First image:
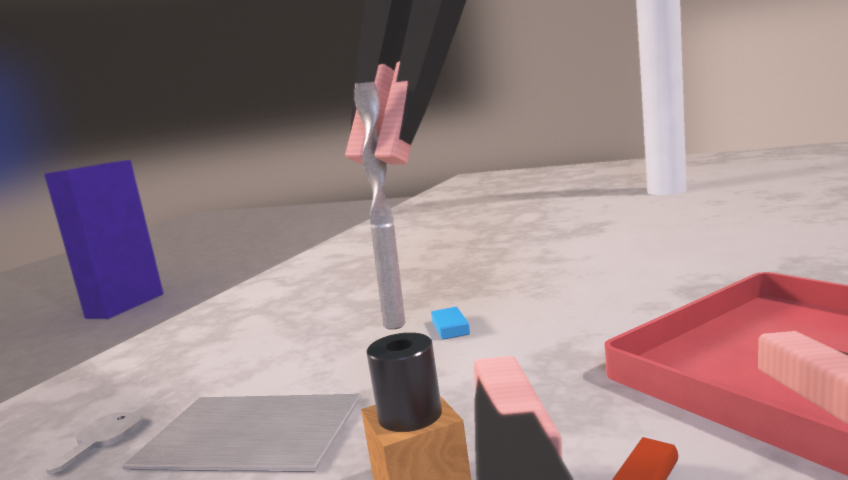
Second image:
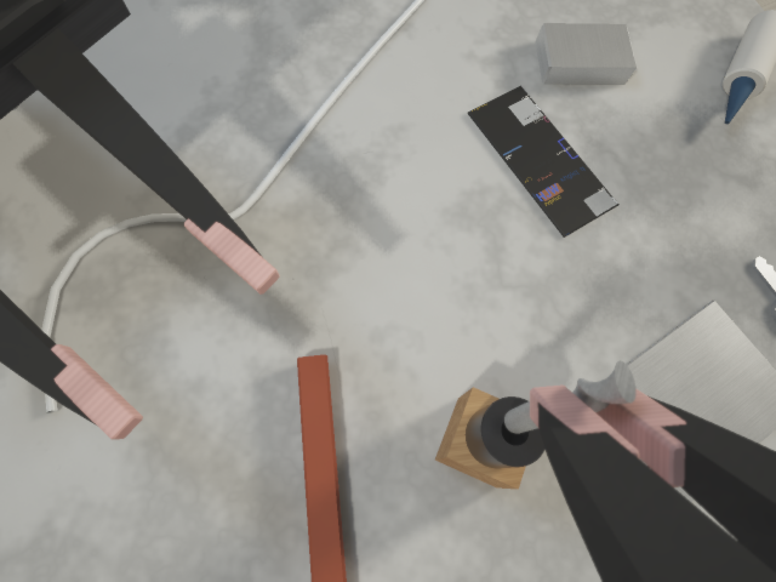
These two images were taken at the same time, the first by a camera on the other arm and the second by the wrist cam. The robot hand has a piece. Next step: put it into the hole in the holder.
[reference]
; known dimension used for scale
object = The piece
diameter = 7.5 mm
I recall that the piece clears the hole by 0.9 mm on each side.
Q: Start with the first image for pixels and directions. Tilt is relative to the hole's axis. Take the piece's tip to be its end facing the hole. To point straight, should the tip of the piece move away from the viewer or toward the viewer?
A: toward
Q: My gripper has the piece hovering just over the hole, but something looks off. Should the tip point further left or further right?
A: Further right.
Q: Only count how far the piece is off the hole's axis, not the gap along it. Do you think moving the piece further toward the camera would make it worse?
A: Yes
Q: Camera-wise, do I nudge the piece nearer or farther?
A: farther
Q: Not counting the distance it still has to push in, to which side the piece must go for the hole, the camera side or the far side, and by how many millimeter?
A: To the far side, 3 mm.
